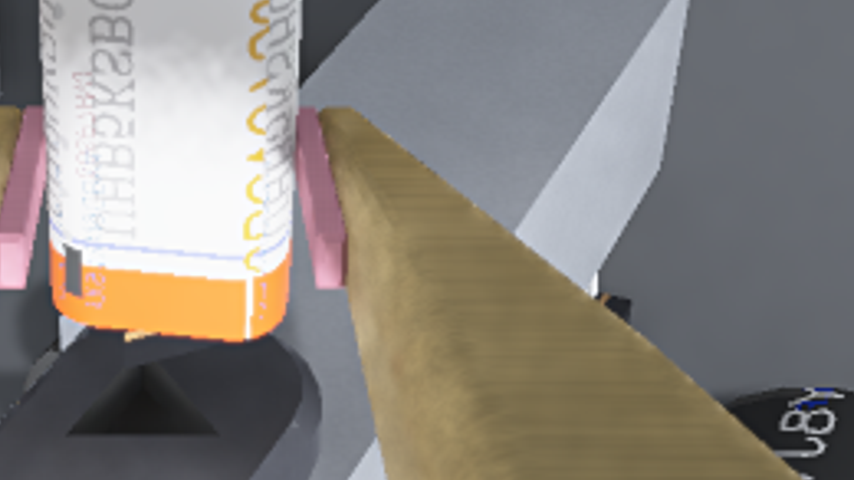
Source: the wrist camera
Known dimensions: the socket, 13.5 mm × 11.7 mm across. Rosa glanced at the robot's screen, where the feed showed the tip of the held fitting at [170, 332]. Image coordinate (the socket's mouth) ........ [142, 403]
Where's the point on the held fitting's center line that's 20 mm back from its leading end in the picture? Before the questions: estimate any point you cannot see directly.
[170, 151]

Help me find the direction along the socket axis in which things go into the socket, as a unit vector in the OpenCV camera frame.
[0.00, 0.83, 0.56]

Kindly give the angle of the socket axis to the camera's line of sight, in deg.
46

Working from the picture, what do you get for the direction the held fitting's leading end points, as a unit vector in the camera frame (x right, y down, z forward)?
[0.00, 0.83, 0.56]

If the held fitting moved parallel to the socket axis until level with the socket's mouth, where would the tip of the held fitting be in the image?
[170, 371]

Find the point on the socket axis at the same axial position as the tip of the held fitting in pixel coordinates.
[142, 364]

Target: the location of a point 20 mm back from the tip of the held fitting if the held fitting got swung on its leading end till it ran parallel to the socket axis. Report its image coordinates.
[170, 151]

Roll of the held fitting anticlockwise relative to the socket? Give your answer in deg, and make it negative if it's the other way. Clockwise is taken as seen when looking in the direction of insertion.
21

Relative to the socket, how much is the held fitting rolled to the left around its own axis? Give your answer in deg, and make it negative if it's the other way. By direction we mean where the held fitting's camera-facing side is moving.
-21

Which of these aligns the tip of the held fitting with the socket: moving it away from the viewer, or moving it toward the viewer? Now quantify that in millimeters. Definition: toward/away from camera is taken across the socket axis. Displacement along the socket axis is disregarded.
4.2 mm toward

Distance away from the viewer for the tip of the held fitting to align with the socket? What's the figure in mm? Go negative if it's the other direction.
-4.2

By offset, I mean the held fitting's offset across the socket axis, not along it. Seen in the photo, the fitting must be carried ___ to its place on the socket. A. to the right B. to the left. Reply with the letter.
B

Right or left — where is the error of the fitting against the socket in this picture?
Right
